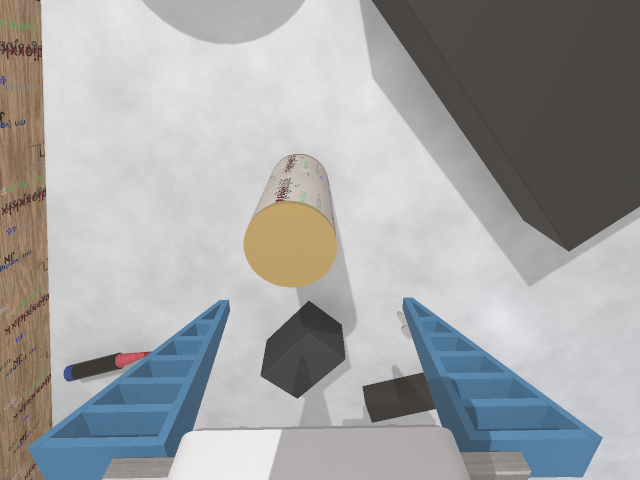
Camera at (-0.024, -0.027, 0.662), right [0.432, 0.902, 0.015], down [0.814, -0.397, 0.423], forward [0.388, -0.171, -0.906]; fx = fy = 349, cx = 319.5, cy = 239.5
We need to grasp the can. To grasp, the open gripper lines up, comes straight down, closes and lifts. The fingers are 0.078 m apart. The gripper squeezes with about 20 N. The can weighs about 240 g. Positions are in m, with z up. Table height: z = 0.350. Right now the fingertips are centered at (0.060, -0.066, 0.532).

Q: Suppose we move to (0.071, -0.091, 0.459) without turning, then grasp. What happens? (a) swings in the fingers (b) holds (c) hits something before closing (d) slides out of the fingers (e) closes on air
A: d

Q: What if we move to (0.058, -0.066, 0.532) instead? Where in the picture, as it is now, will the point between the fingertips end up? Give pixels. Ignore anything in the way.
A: (315, 301)

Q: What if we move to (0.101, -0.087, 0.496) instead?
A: (315, 332)

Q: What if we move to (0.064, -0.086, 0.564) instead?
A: (274, 381)

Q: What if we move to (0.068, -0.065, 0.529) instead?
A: (326, 312)
